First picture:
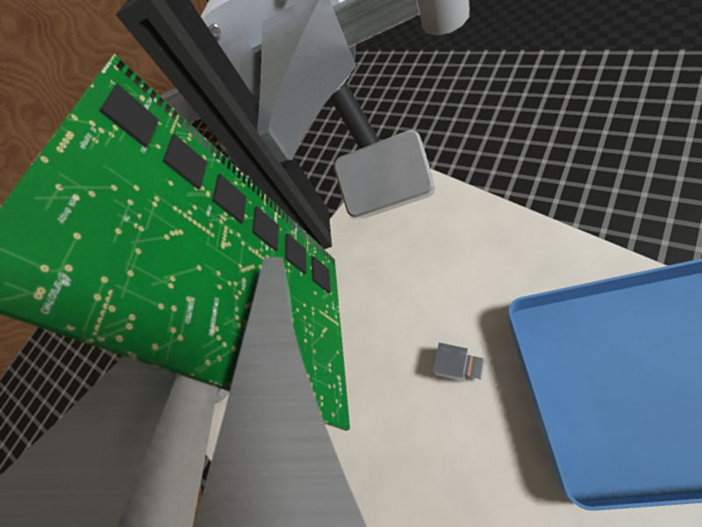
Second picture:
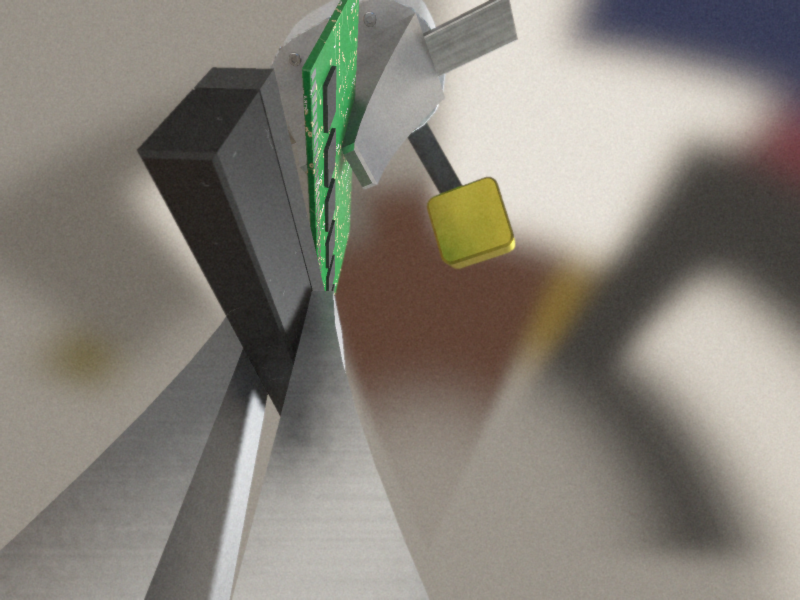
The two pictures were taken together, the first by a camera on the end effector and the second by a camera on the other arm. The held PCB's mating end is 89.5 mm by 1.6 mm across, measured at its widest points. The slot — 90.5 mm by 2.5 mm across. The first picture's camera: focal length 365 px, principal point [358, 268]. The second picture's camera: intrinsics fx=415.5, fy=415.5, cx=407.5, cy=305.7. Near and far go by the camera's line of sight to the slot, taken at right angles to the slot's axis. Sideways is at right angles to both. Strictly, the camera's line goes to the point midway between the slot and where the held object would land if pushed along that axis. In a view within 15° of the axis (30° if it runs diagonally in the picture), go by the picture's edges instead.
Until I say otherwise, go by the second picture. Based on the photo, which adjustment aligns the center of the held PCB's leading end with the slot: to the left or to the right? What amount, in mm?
0.1 mm right
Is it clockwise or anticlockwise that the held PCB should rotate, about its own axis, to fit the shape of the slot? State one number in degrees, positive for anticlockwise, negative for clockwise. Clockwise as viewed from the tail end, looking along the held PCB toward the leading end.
-8
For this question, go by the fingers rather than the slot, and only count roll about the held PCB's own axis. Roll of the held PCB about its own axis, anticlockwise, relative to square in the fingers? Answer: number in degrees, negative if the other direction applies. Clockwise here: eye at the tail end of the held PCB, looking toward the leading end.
31
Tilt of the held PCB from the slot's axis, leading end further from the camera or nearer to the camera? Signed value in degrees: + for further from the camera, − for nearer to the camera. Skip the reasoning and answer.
0
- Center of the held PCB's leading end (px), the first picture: [253, 186]
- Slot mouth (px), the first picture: [255, 164]
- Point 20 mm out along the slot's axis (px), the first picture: [251, 205]
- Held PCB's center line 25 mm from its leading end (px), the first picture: [247, 245]
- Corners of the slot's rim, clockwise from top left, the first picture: [143, 28], [151, 23], [320, 242], [314, 244]
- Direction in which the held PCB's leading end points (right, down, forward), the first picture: [-0.11, -0.78, 0.62]
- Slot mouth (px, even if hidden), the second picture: [305, 289]
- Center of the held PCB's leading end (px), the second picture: [314, 257]
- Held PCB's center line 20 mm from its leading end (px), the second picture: [328, 209]
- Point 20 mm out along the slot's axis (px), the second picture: [321, 234]
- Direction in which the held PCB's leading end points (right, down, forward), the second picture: [-0.06, 0.76, -0.64]
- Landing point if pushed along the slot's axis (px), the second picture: [305, 289]
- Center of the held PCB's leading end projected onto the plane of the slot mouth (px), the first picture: [255, 165]
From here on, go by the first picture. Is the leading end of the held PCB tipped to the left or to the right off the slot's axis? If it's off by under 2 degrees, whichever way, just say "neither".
neither
